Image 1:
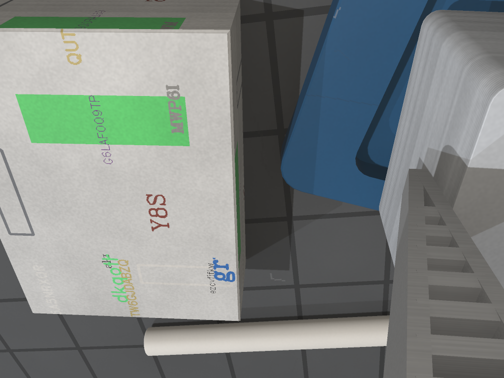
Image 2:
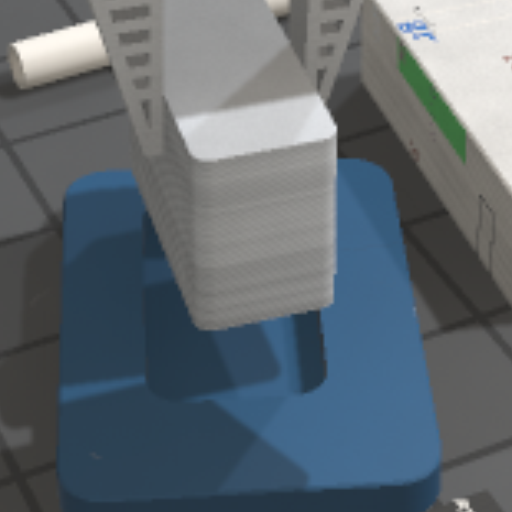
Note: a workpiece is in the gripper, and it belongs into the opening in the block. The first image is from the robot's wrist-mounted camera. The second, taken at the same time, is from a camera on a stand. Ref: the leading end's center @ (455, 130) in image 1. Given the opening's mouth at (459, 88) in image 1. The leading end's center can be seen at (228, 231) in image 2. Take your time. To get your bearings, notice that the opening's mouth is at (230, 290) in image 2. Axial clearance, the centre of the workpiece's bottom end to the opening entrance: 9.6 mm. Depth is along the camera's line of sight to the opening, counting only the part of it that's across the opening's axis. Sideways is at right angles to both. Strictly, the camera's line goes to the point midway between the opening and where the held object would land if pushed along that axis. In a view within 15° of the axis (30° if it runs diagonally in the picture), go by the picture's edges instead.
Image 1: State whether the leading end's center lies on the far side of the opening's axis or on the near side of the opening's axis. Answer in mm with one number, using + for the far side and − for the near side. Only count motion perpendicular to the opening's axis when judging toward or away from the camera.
3.9
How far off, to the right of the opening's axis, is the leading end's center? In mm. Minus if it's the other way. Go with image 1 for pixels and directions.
-6.5
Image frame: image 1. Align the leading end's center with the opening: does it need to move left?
no
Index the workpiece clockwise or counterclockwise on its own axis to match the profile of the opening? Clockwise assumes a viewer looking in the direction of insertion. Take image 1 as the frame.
clockwise
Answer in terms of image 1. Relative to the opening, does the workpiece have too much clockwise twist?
No.
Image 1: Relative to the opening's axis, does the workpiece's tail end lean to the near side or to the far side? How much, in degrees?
near side, 0.7°
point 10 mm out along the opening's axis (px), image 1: (472, 105)
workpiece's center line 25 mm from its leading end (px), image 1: (491, 186)
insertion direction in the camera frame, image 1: [0.05, -0.58, 0.81]
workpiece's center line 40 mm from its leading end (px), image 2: (226, 74)
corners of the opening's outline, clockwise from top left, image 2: (141, 199), (304, 190), (330, 393), (146, 403)
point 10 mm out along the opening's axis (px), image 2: (229, 252)
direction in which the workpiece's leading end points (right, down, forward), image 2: [0.00, 0.87, 0.49]
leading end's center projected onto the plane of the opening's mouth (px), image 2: (229, 267)
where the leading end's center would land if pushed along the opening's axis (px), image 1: (444, 113)
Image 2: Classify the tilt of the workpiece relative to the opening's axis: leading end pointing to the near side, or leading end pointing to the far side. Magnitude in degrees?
far side, 0.3°
